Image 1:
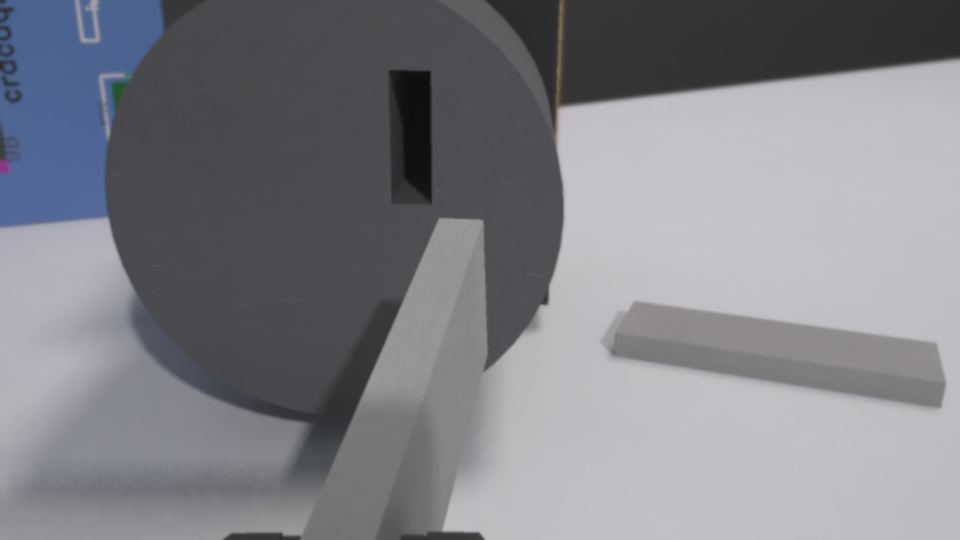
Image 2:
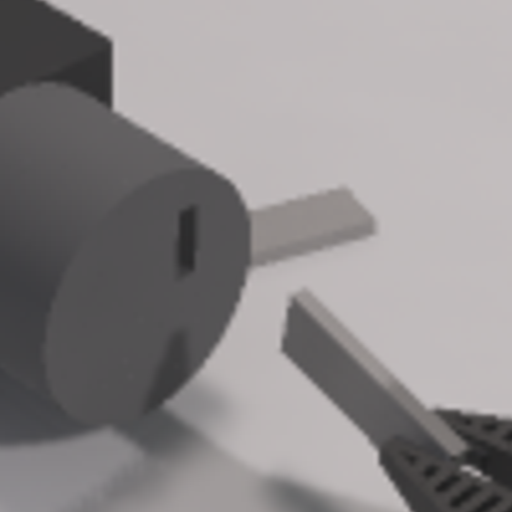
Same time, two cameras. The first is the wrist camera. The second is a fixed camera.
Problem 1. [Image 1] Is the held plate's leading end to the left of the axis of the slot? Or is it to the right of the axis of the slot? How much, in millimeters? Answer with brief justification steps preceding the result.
Tip at (464, 287), slot at (410, 139)
Gap along the axis ≈ 29.9 mm
Pushed straight in, it lands at (474, 222)
Its miss has a component of 62.9 px right
Scale that way ≈ 6.24 px/mm
Offset = 62.9 / 6.24 = 10.1 mm
Final answer: 10.1 mm right
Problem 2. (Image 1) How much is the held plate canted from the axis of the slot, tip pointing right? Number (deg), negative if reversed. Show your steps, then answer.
Tip at (464, 287)
30 mm back along its center line: (416, 433)
If it were straight, that would be at (447, 393)
The difference has a component of 32.7 px left
At about 9.77 px/mm, that's 32.7 / 9.77 = 3.3 mm
Its back end leans asin(3.3 / 30) = 6° that way, so its tip points right
Final answer: +6
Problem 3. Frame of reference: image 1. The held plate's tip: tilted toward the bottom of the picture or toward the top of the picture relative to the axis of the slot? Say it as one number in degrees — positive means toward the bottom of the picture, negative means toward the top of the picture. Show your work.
Tip at (464, 287)
30 mm back along its center line: (416, 433)
If it were straight, that would be at (447, 393)
The difference has a component of 43.3 px toward the bottom of the picture
At about 8.69 px/mm, that's 43.3 / 8.69 = 5.0 mm
Its back end leans asin(5.0 / 30) = 10° that way, so its tip points toward the top of the picture
Final answer: -10
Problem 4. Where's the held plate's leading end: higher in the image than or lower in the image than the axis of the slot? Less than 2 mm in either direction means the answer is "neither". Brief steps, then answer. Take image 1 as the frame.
Tip at (464, 287), slot at (410, 139)
Gap along the axis ≈ 29.9 mm
Pushed straight in, it lands at (474, 222)
Its miss has a component of 82.7 px toward the bottom of the picture
Scale that way ≈ 6.1 px/mm
Offset = 82.7 / 6.1 = 13.6 mm
Final answer: lower
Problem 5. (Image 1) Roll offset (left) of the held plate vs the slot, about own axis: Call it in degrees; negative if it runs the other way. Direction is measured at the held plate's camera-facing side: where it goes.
+1
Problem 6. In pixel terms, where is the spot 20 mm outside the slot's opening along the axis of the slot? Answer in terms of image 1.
(394, 168)
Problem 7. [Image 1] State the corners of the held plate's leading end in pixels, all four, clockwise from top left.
(439, 217), (483, 219), (487, 353), (447, 350)
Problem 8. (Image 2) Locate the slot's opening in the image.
(186, 242)
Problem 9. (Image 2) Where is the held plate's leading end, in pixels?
(292, 318)
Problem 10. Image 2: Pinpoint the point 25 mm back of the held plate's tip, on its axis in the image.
(352, 378)
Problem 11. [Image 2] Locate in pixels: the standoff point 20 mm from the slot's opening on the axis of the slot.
(240, 275)
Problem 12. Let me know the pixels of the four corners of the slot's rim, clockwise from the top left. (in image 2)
(178, 213), (196, 203), (195, 270), (177, 280)
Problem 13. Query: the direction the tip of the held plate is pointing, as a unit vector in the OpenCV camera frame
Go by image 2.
[-0.61, -0.68, 0.41]
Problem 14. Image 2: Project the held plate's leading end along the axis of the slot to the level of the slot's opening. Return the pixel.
(214, 269)
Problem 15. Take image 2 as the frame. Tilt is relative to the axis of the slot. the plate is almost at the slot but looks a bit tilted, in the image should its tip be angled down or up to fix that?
its tip should be angled down.
